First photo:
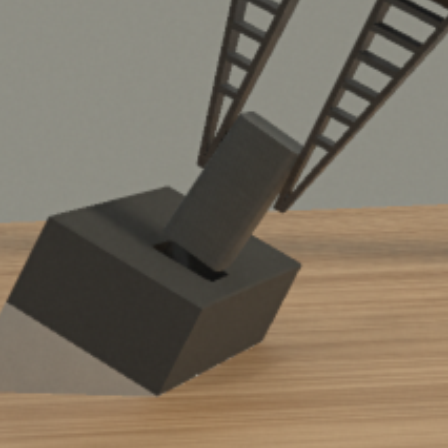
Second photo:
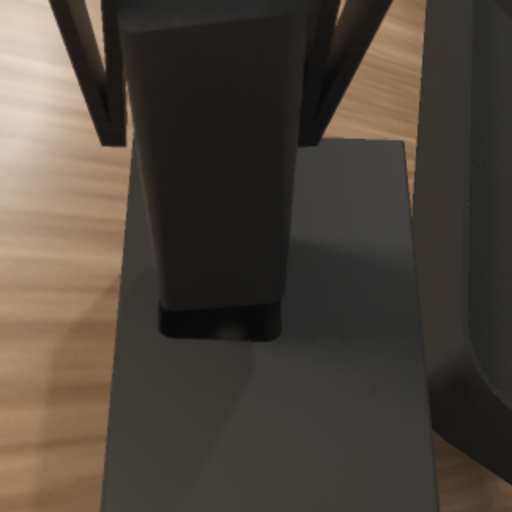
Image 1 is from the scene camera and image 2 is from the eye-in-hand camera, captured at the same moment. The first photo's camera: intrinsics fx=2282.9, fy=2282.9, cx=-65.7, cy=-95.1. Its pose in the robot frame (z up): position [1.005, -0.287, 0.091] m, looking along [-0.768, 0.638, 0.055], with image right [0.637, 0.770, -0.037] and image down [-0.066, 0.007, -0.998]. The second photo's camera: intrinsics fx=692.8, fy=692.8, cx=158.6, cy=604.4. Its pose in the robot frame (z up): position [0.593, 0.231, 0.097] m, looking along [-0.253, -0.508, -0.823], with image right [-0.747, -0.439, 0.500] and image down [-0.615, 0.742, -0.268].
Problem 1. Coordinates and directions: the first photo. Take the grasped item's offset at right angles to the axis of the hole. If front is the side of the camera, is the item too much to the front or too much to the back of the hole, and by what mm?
Too much to the front, 2 mm.
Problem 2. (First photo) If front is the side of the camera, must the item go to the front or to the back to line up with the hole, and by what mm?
To the back, 2 mm.
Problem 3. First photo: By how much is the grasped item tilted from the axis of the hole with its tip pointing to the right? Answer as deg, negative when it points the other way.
-7
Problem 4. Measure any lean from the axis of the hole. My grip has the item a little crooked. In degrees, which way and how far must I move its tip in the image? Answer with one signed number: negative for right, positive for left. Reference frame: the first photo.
-7°
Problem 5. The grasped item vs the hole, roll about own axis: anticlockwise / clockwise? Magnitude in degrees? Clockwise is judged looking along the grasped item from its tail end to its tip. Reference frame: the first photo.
Anticlockwise, 3 degrees
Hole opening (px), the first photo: (190, 260)
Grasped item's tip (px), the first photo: (196, 248)
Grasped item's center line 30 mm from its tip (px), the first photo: (261, 152)
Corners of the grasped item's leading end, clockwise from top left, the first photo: (160, 230), (177, 224), (232, 264), (217, 272)
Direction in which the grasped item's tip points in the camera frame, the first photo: [-0.53, 0.84, 0.15]
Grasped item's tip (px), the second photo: (220, 256)
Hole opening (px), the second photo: (220, 290)
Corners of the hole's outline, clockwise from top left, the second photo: (162, 242), (280, 246), (281, 342), (156, 337)
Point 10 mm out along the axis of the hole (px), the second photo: (226, 234)
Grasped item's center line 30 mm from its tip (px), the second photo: (212, 30)
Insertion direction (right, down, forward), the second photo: [0.00, 0.34, 0.94]
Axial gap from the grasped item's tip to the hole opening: 4 mm
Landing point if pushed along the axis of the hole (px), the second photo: (218, 279)
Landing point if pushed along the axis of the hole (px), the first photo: (189, 262)
